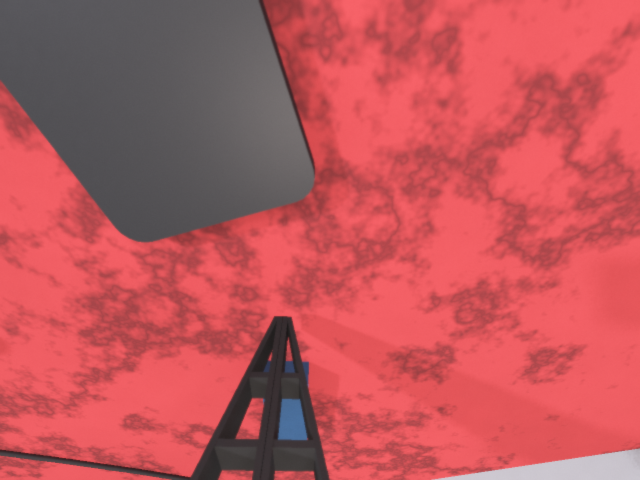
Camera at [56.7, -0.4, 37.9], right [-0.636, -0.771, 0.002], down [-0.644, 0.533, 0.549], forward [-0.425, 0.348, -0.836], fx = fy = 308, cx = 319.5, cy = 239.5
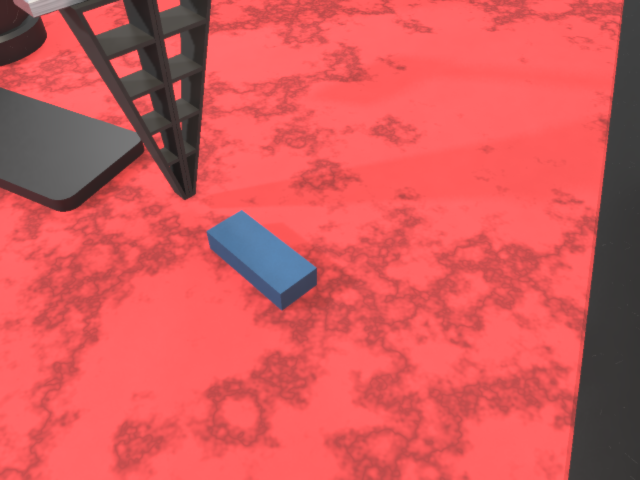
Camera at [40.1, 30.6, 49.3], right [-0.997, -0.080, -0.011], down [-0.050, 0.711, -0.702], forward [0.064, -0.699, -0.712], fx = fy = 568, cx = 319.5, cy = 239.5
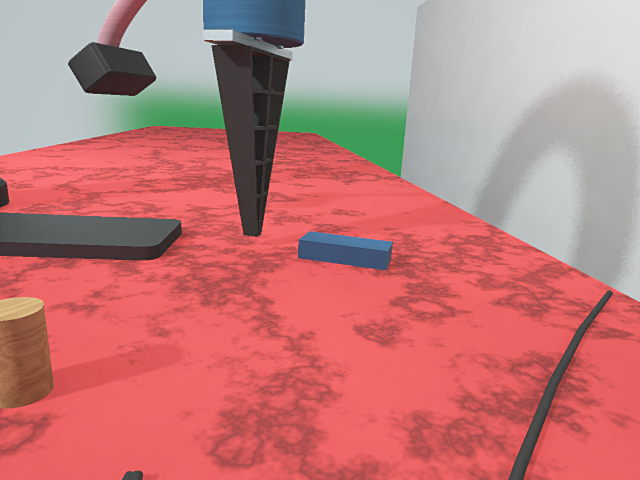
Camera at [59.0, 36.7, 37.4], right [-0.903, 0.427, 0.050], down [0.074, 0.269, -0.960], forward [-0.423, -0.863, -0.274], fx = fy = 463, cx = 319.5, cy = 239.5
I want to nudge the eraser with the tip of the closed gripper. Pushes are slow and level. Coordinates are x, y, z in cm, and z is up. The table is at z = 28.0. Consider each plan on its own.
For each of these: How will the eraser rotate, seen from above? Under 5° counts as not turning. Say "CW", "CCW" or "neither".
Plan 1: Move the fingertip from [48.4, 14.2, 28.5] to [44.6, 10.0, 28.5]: CW
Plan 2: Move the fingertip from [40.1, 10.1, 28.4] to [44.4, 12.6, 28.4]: CW
